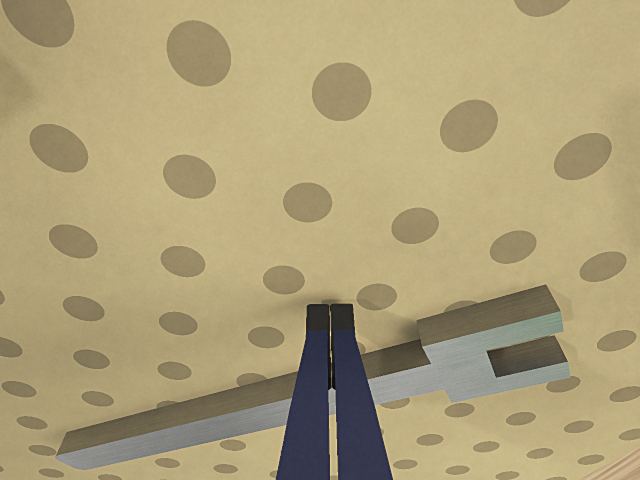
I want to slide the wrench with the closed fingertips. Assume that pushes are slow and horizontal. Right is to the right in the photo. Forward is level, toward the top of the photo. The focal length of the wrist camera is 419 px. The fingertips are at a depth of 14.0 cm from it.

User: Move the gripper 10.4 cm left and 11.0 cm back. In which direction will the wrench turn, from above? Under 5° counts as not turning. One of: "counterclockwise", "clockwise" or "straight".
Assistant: counterclockwise

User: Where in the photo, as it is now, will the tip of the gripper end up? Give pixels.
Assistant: (119, 451)

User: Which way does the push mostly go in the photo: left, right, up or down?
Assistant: left

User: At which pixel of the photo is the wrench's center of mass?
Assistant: (293, 398)

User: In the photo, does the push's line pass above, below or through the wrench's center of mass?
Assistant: Above it
